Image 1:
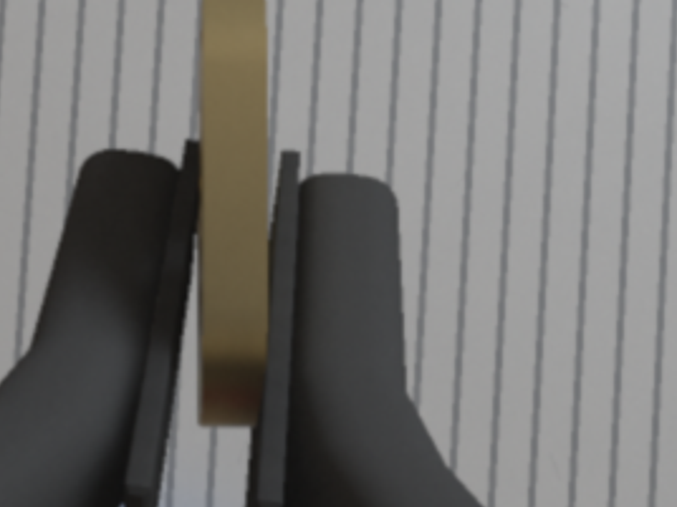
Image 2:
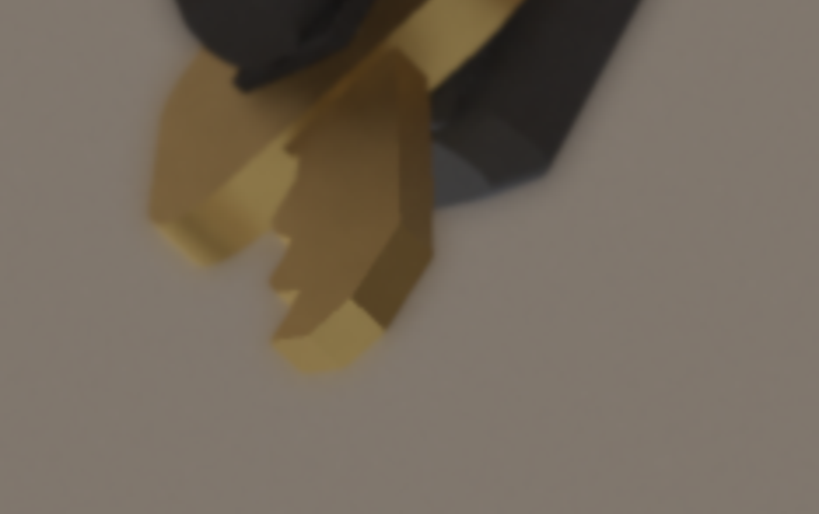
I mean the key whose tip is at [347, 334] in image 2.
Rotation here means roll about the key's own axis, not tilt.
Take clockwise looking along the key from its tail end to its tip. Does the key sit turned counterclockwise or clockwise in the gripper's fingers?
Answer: Counterclockwise

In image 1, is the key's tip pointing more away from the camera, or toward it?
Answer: Away

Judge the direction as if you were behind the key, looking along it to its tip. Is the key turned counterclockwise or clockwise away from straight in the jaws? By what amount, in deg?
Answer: Counterclockwise, 6°

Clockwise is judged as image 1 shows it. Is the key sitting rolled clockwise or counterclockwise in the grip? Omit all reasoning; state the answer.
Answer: Counterclockwise
